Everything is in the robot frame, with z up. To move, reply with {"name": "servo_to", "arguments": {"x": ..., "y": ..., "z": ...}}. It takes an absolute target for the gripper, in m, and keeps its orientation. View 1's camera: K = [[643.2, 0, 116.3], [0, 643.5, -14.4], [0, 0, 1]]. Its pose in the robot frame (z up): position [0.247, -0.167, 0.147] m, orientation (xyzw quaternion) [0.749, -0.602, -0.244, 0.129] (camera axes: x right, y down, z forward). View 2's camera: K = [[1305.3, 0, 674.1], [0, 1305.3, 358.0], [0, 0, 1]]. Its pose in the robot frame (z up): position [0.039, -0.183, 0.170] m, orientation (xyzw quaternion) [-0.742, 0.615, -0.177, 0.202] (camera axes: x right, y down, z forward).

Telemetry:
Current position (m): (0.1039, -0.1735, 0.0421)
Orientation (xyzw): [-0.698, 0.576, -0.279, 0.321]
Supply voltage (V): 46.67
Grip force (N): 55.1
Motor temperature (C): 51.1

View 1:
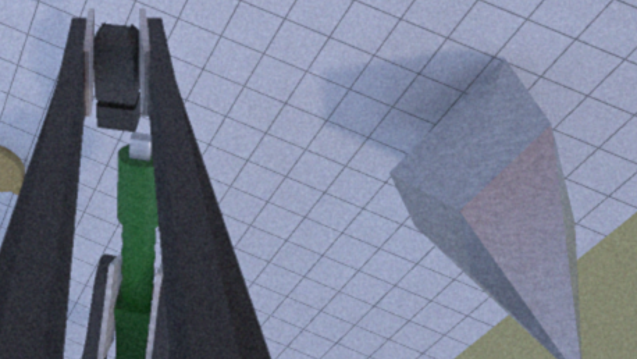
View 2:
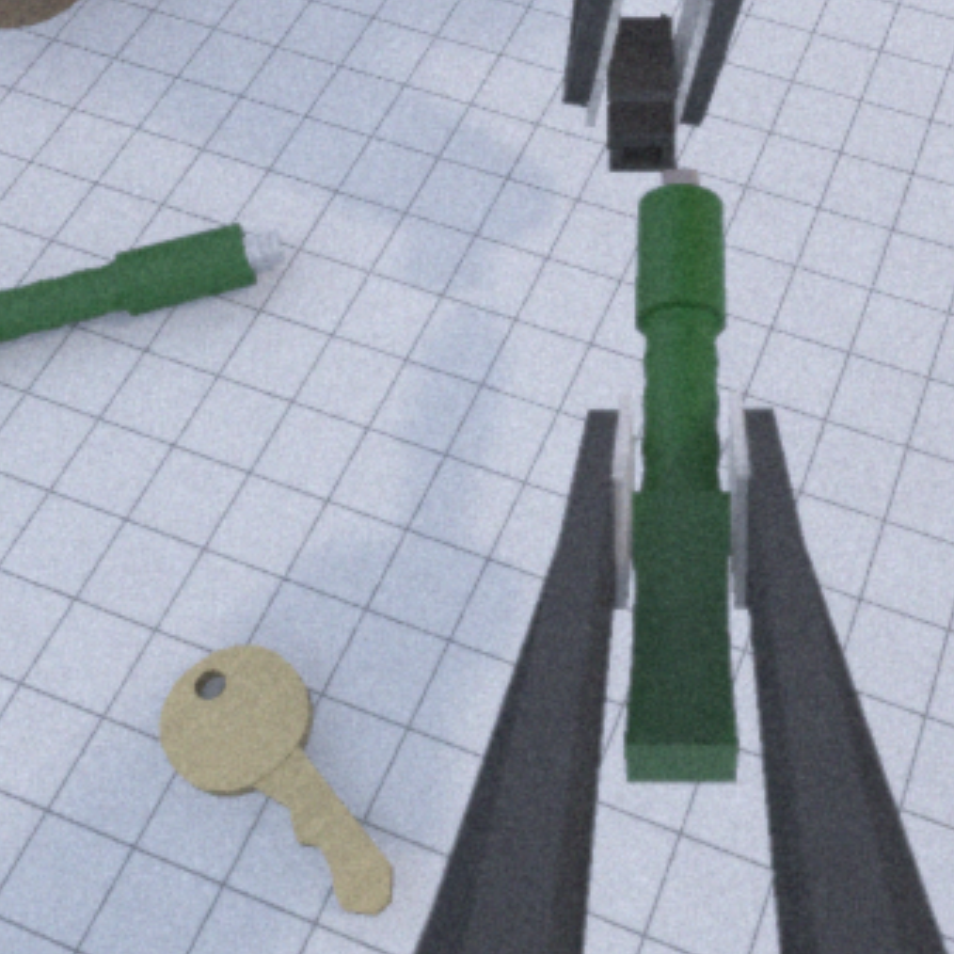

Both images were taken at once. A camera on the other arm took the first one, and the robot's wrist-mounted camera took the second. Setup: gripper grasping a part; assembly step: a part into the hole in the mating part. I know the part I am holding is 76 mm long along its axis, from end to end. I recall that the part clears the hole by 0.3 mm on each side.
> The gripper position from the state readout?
(0.1039, -0.1735, 0.0421)
